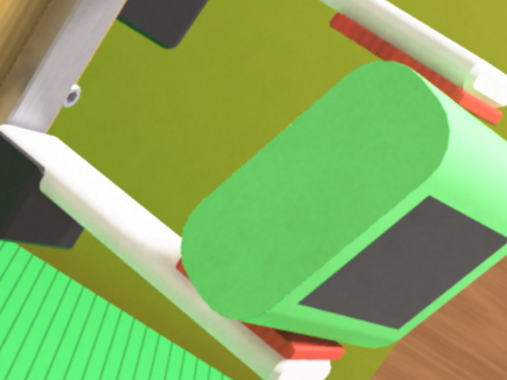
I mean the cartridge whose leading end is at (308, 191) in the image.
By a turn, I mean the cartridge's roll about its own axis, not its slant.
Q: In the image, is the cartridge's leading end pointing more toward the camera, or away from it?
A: toward
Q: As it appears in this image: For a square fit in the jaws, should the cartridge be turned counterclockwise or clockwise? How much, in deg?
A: counterclockwise, 16 deg
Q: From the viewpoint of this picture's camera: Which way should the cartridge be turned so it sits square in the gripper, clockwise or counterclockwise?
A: counterclockwise
